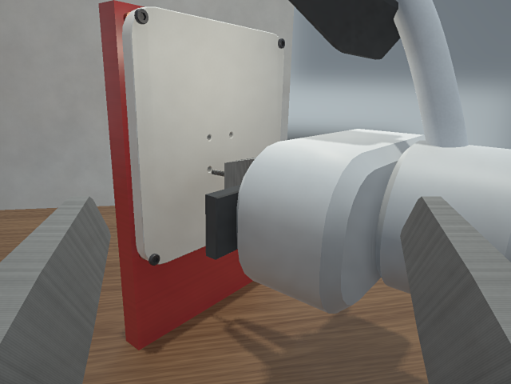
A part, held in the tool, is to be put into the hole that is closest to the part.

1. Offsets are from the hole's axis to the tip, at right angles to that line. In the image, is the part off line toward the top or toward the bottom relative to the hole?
Toward the bottom
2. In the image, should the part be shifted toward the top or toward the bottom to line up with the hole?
Toward the top
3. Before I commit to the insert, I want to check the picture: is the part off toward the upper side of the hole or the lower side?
It's off toward the lower side in the picture.
